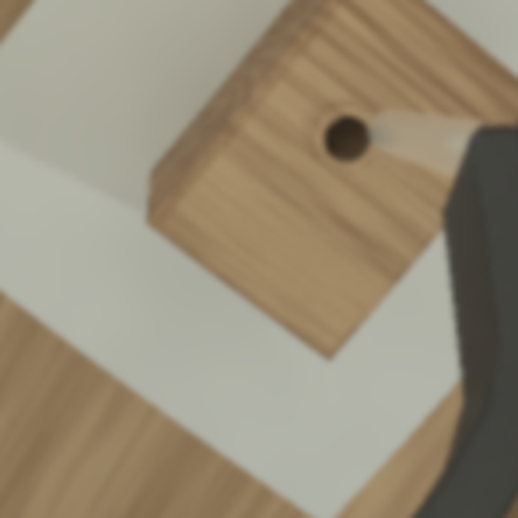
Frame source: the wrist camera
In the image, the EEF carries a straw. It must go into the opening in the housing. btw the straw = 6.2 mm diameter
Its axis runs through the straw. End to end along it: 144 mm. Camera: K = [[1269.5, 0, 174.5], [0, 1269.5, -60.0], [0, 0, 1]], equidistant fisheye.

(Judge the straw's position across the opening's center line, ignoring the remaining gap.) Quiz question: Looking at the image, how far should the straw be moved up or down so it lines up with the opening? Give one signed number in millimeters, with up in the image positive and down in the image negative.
-3.5 mm

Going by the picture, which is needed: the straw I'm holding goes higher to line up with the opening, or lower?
lower

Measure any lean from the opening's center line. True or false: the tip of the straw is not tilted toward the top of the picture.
True

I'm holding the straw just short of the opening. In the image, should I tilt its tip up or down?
Up

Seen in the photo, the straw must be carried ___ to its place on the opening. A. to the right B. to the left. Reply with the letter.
B

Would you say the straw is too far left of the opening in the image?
No
